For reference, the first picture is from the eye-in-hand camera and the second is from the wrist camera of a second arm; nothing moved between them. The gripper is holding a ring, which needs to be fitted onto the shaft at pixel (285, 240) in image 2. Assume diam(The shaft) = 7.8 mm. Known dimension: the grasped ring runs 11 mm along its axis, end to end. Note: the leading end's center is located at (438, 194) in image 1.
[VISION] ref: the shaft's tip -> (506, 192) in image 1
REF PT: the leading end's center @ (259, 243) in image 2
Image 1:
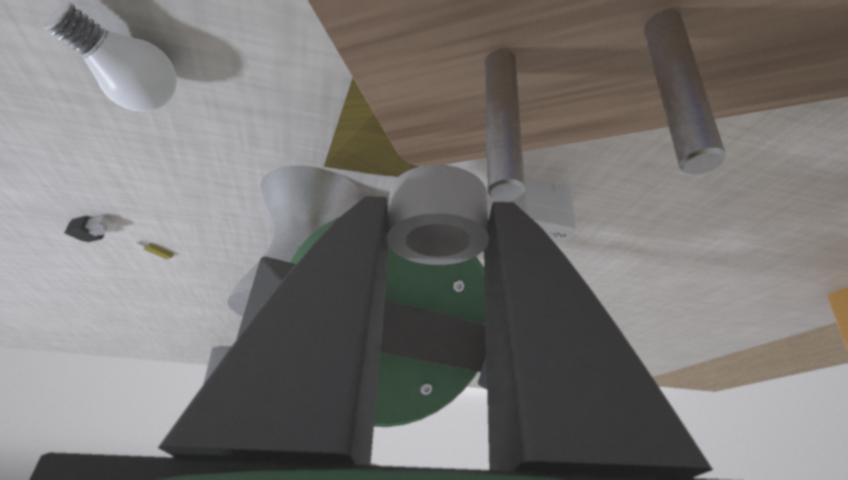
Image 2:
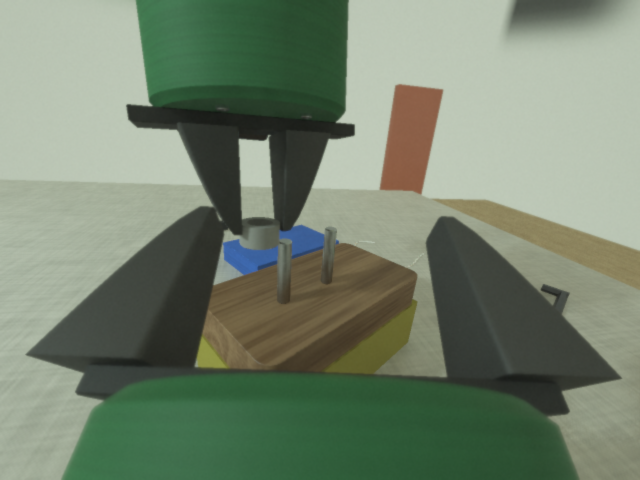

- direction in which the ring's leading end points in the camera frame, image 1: [0.02, -0.87, 0.49]
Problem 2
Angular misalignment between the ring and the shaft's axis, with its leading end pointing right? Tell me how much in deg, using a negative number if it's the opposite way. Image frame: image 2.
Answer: -0.5
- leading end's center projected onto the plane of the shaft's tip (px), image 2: (259, 244)
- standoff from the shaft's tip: 0.05 cm
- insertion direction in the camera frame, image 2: [-0.07, 0.93, 0.37]
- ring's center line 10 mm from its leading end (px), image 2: (259, 224)
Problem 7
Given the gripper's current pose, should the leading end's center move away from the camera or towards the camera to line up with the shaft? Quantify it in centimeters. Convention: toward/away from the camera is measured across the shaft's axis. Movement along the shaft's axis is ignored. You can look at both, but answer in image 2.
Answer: 0.50 cm away
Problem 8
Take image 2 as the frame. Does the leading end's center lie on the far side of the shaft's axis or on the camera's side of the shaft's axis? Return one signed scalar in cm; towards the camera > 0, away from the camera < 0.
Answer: 0.50
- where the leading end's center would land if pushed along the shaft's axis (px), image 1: (438, 192)
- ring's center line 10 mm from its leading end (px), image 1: (437, 235)
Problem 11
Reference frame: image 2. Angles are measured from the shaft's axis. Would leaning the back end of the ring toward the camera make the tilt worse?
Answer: No
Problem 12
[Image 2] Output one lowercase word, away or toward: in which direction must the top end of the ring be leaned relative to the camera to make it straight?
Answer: toward
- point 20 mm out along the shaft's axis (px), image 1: (510, 281)
